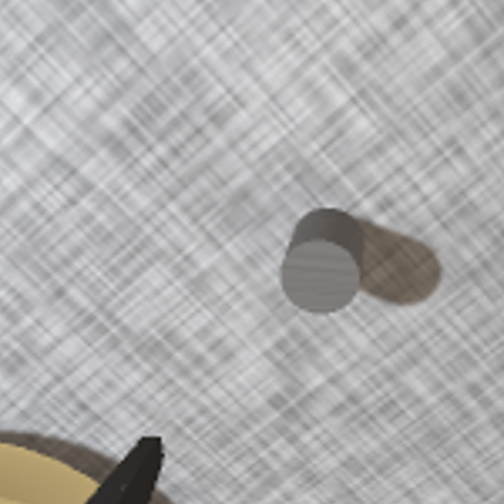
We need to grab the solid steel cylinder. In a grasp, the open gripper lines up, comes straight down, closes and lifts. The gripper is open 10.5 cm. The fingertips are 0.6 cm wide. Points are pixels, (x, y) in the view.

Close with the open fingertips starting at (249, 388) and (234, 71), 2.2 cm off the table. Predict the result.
The fingers miss it, and close on air.
